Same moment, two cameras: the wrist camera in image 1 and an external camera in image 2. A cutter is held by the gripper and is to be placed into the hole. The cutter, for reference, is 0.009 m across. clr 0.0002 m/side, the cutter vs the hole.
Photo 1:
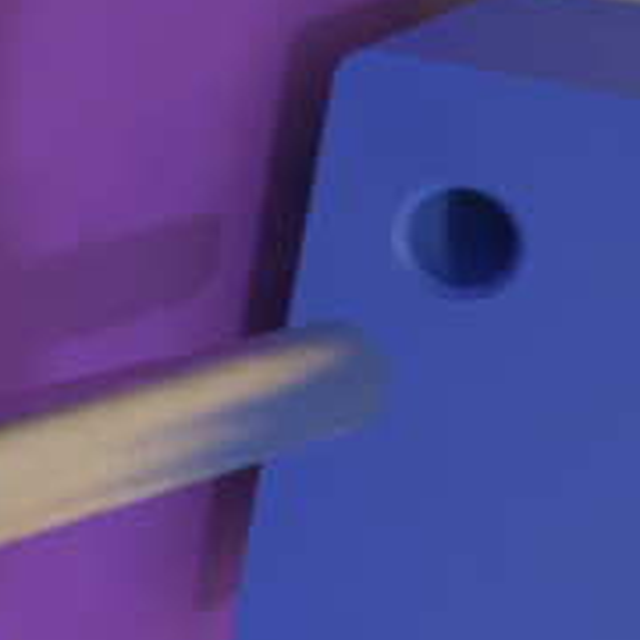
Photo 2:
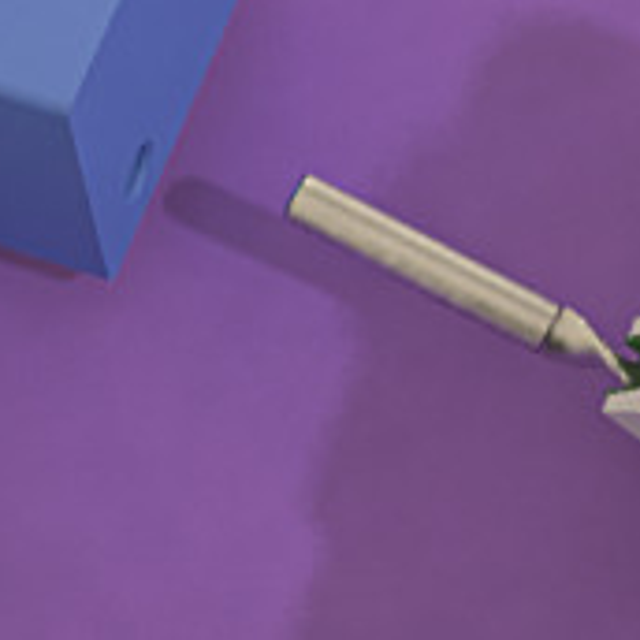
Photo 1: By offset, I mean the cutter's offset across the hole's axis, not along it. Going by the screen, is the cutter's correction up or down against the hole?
The correction is up on the screen.
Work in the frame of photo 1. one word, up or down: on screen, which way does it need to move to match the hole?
up
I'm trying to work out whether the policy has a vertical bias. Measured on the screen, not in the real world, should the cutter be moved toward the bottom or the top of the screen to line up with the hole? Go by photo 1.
Top
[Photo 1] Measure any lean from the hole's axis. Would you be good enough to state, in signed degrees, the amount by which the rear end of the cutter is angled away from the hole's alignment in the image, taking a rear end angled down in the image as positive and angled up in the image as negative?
-8°
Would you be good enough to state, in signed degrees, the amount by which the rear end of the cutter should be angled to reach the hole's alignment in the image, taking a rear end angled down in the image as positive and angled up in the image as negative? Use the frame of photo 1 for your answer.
+8°
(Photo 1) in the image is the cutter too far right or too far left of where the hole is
too far right
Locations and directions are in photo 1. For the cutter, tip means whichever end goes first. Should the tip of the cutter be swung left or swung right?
It should be swung left.
